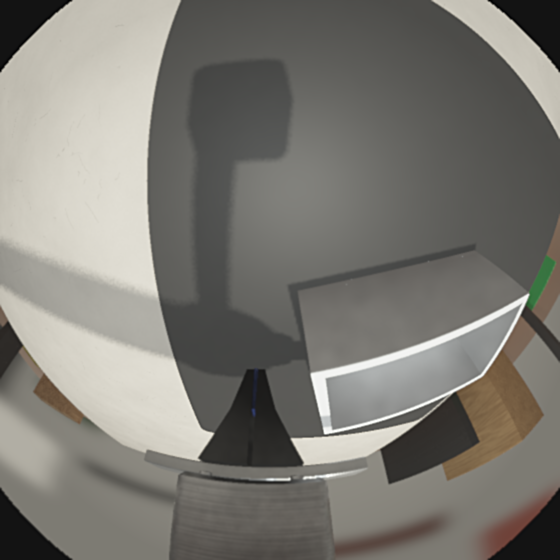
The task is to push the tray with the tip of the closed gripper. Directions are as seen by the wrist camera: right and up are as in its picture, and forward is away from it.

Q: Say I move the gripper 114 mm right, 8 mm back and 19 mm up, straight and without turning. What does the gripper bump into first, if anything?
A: The tray

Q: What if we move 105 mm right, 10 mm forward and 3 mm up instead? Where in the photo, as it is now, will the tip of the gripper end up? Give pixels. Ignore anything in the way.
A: [418, 350]

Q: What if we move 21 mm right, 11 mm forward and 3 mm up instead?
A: [293, 360]

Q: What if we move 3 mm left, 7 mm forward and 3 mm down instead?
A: [252, 371]

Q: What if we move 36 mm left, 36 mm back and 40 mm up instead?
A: [154, 306]

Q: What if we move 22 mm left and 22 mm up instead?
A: [215, 332]
